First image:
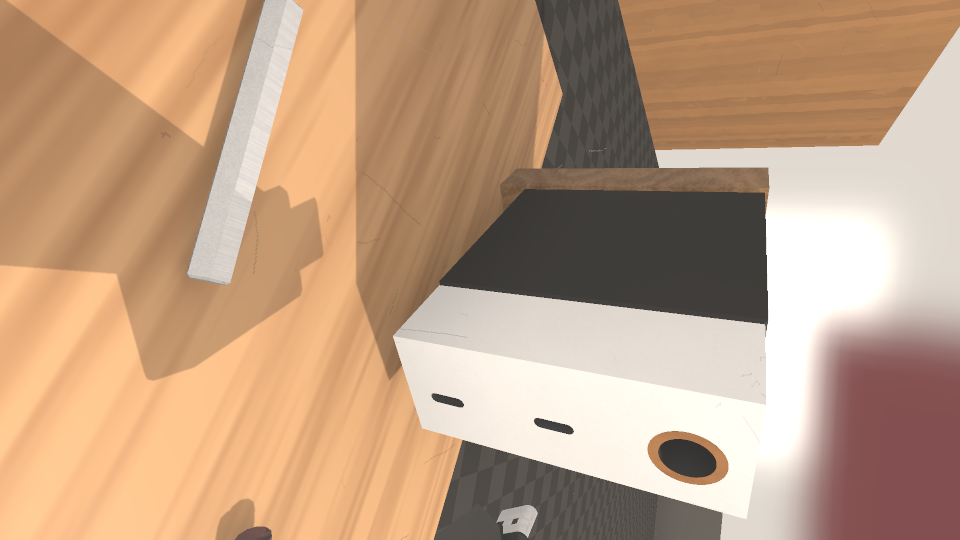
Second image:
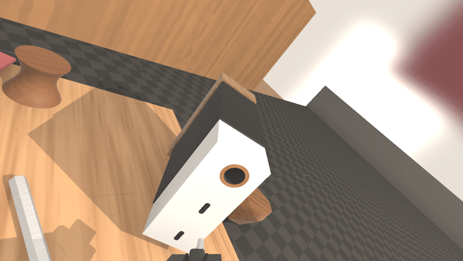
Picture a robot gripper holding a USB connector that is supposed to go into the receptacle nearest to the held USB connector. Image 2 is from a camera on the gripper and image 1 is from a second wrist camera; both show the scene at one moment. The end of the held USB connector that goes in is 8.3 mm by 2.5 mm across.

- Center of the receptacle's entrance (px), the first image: (553, 426)
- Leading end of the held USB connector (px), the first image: (519, 511)
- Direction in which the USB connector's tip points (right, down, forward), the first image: [0.44, -0.45, 0.78]
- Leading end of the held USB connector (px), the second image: (201, 244)
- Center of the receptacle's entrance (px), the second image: (204, 208)
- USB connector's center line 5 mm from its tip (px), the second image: (199, 255)
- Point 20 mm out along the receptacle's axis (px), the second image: (199, 245)
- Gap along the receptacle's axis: 19.5 mm
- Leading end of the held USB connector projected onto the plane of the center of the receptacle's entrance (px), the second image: (205, 208)
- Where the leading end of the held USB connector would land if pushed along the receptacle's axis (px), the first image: (554, 428)
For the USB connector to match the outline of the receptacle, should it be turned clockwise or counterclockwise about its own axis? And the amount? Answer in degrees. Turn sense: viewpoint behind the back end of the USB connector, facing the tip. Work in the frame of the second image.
Clockwise, 36°
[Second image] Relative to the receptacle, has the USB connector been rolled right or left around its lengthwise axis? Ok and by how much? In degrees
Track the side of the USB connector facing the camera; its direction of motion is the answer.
Left, 36°
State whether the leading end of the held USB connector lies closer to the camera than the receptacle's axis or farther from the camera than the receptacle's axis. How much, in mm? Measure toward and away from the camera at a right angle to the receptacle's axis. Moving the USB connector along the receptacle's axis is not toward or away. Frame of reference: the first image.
Farther, 0.5 mm
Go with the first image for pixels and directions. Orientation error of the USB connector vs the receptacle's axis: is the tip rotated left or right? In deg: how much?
Right, 1°
